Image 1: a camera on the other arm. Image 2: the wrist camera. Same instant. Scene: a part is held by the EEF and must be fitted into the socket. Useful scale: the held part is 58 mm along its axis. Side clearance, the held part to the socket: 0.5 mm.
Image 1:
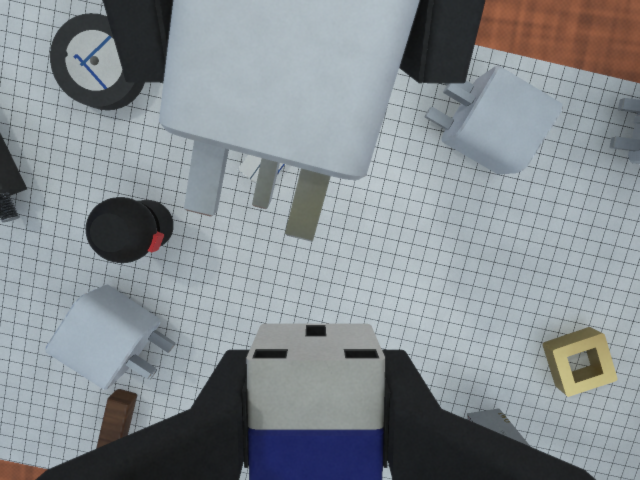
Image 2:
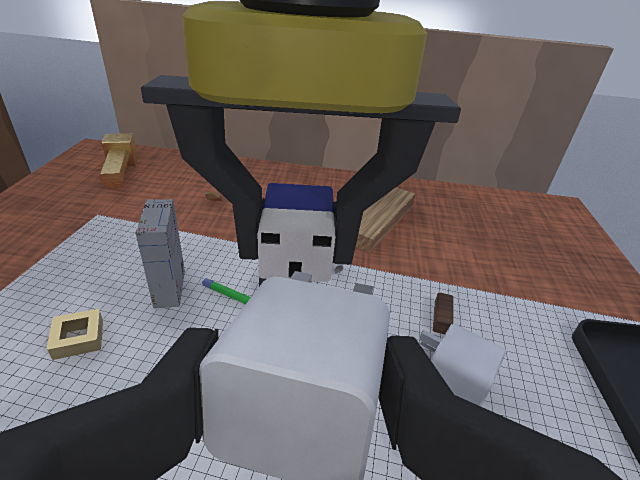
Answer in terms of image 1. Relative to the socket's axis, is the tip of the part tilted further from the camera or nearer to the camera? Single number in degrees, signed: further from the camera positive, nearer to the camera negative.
15
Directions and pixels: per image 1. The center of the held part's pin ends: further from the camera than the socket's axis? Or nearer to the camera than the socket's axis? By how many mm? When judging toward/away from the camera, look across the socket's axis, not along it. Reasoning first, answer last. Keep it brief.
Image 1: tip at (257, 212), socket at (315, 339)
Image 2: tip at (330, 305), socket at (295, 257)
Let g be the gap along the axis, d the offset away from image 1's camera, and s the offset to the right in image 1
s ≈ -14.6 mm
In image 1 it looks 29.9 mm out along the axis: 0.94 g + 0.34 d + 0.02 s = 29.9
In image 2 it looks 16.6 mm out along the axis: 0.64 g + 0.77 d + 0.07 s = 16.6
Solving: g = 34.1 mm, d = -5.4 mm
So: 5.4 mm nearer
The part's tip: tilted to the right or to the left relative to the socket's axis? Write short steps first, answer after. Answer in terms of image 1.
Tip at (257, 212)
30 mm back along its center line: (285, 83)
If it were straight, that would be at (254, 83)
The difference has a component of 31.4 px to the right
At about 4.48 px/mm, that's 31.4 / 4.48 = 7.0 mm
Its tail end leans asin(7.0 / 30) = 13° that way, so its tip points to the left
So: Left
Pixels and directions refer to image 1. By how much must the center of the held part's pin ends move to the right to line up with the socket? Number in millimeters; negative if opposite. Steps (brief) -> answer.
Tip at (257, 212), socket at (315, 339)
Gap along the axis ≈ 34.2 mm
Pushed straight in, it lands at (259, 348)
Its miss has a component of 56.6 px to the left
Scale that way ≈ 3.88 px/mm
Offset = 56.6 / 3.88 = 14.6 mm
So: 14.6
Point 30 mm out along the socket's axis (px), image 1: (315, 227)
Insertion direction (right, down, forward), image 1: [0.00, 0.99, 0.11]
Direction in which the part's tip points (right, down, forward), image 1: [-0.25, 0.91, 0.33]
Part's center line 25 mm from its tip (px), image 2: (313, 347)
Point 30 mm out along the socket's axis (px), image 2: (291, 307)
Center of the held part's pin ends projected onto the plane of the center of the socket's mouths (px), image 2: (328, 247)
